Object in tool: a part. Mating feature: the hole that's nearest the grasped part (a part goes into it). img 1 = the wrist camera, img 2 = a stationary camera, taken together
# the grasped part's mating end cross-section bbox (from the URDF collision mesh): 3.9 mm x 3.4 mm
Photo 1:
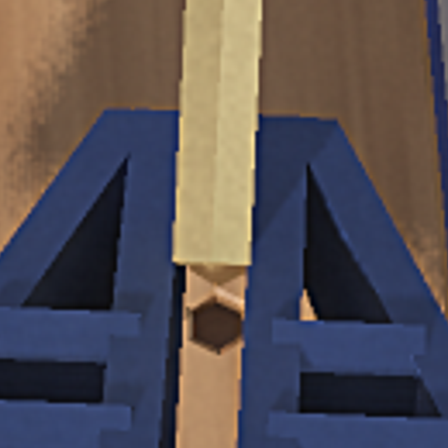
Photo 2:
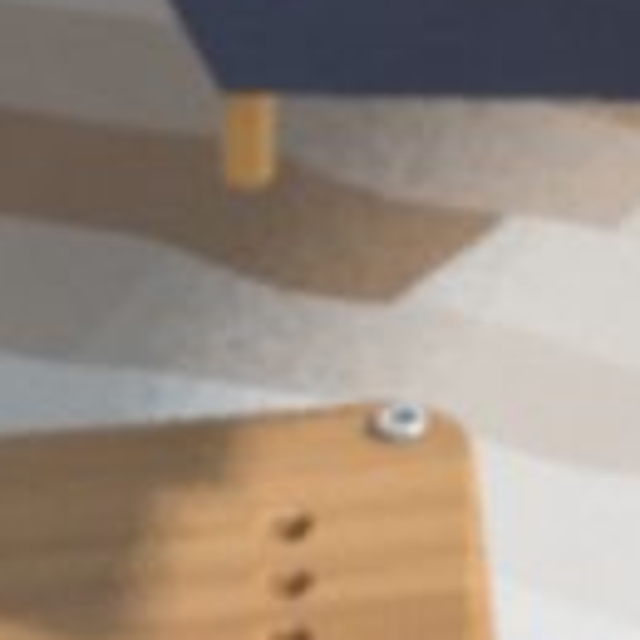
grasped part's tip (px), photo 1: (218, 255)
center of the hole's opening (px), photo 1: (217, 321)
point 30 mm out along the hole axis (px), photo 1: (207, 250)
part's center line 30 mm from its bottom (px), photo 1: (214, 227)
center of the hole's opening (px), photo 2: (284, 526)
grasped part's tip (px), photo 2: (247, 177)
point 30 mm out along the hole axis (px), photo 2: (240, 202)
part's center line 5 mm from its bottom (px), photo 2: (248, 121)
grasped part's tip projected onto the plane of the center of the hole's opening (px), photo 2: (293, 520)
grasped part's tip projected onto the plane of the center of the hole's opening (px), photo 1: (227, 329)
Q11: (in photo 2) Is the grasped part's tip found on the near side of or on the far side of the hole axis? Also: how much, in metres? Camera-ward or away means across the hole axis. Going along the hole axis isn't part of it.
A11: far side, 0.001 m
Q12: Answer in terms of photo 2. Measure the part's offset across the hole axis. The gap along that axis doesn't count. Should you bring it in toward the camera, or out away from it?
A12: In toward the camera
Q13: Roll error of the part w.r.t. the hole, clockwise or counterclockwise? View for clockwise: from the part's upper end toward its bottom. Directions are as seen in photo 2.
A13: clockwise
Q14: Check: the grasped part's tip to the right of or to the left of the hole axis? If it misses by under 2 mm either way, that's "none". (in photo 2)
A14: none
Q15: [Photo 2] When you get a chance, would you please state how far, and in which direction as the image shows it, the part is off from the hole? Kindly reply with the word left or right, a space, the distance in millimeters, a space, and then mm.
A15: right 1 mm
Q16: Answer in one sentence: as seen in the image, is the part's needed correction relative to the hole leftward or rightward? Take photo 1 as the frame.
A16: Its needed correction is leftward.
